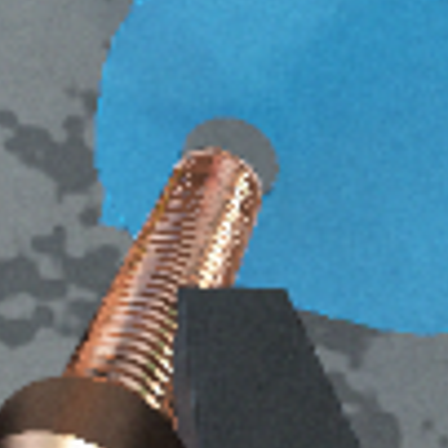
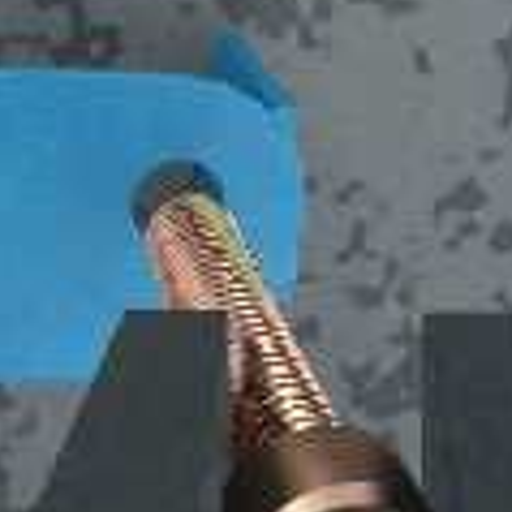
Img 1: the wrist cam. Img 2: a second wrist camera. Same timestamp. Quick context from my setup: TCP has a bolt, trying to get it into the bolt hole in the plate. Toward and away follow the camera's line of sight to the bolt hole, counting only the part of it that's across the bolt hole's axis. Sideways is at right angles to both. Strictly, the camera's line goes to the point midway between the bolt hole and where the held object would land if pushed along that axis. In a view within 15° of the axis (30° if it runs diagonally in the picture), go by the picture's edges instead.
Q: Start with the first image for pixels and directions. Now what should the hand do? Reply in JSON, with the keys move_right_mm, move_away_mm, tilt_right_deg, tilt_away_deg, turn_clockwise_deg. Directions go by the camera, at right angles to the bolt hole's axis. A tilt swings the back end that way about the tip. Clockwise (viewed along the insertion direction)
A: {"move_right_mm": 0.0, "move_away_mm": 0.3, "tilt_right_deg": 0, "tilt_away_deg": 0, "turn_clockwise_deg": 0}
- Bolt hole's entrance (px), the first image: (228, 163)
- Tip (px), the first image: (216, 190)
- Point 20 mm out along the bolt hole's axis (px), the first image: (194, 239)
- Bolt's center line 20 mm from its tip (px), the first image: (178, 273)
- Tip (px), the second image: (190, 234)
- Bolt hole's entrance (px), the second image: (178, 203)
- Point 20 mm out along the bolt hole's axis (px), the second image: (210, 277)
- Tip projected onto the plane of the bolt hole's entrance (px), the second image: (177, 206)
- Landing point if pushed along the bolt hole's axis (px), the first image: (229, 161)
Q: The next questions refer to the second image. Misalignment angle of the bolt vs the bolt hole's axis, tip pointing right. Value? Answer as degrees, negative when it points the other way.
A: 0.0
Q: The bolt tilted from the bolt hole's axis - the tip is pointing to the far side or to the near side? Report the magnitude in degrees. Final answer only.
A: 0.0 deg
